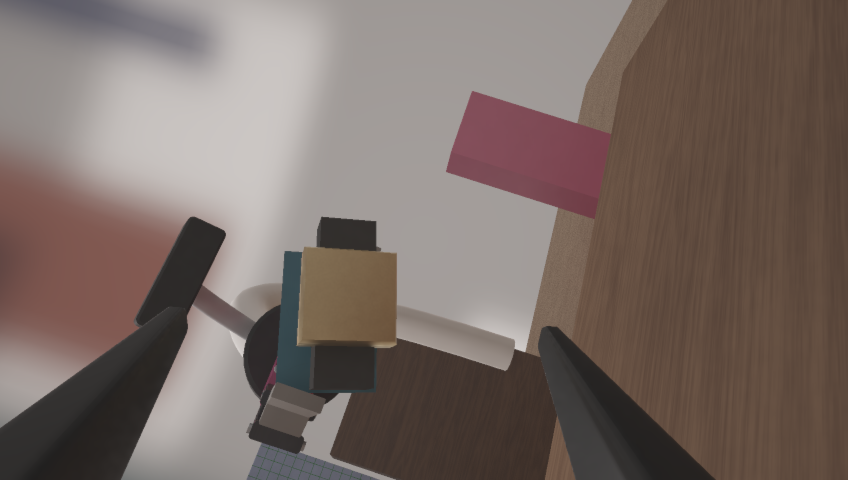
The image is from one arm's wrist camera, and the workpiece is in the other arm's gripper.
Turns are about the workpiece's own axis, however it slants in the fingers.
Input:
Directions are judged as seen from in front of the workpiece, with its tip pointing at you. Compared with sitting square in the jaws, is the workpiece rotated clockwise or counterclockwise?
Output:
counterclockwise

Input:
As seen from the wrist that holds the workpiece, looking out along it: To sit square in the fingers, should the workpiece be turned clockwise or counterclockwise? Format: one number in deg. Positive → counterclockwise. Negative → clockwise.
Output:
19
